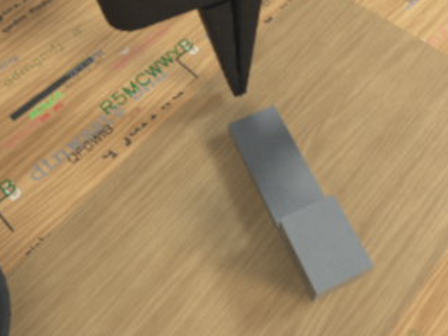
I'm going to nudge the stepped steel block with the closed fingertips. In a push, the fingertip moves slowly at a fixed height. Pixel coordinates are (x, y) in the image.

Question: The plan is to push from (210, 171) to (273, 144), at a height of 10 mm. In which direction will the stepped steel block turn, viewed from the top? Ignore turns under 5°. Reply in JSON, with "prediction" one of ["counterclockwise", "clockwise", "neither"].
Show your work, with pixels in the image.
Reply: In the image, it goes mostly right.
The center of mass is at (302, 212).
The push's line passes above the center of mass.
Pushing right, above the center of mass, turns it clockwise.
Answer: {"prediction": "clockwise"}
